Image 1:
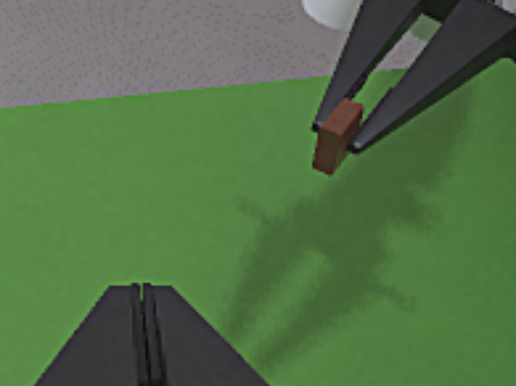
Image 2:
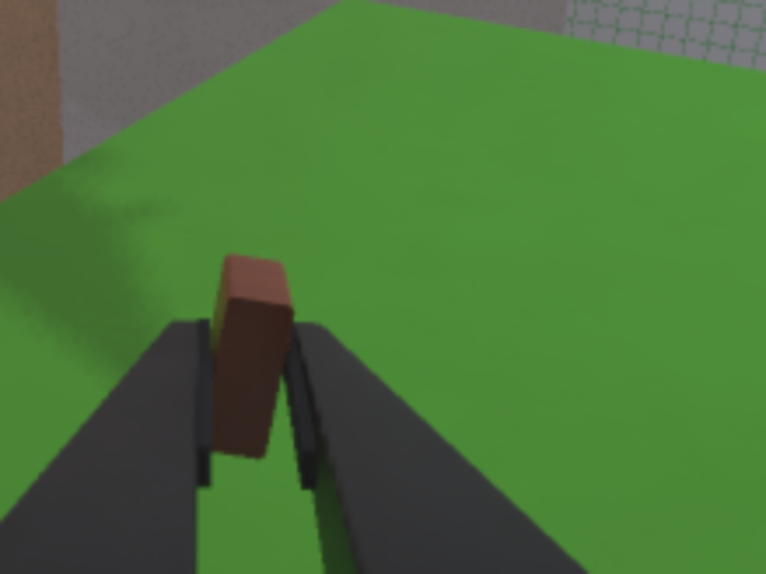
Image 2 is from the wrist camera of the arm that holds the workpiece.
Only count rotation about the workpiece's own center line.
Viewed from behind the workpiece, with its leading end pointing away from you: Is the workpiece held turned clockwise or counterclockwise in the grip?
Clockwise
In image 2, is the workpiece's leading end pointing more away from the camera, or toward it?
Away
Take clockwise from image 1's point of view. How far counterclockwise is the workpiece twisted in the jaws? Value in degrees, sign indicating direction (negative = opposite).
9
